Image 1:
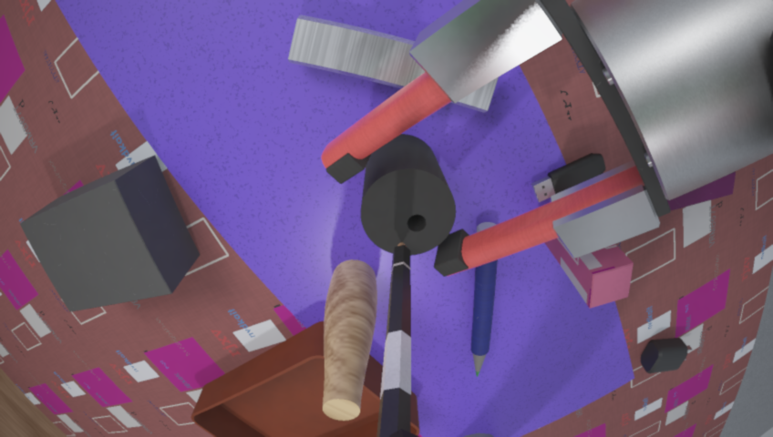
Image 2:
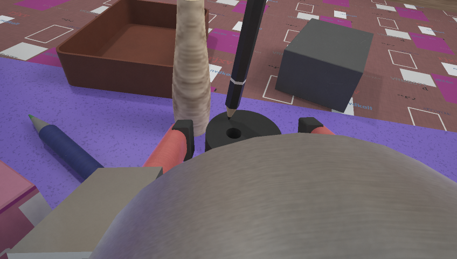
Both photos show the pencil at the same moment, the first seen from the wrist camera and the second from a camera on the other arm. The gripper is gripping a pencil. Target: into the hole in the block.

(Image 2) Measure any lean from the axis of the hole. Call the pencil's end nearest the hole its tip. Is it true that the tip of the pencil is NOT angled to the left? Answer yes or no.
no
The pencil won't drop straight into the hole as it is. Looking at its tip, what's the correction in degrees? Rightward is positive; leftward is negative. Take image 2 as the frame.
+5°
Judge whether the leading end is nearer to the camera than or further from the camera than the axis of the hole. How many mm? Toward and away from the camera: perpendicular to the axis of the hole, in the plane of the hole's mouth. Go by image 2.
10.7 mm further
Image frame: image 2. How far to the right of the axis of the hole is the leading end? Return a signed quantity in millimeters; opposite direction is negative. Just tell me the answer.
-3.7
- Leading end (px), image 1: (401, 242)
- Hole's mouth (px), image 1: (416, 223)
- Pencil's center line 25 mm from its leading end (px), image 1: (400, 269)
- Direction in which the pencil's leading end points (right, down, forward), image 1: [0.07, -0.36, 0.93]
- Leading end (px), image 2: (228, 119)
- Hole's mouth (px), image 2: (233, 133)
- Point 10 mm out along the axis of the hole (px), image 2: (235, 119)
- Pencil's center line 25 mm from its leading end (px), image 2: (237, 81)
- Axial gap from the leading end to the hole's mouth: 0.2 mm
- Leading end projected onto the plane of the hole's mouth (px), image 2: (228, 119)
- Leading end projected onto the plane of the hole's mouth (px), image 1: (401, 242)
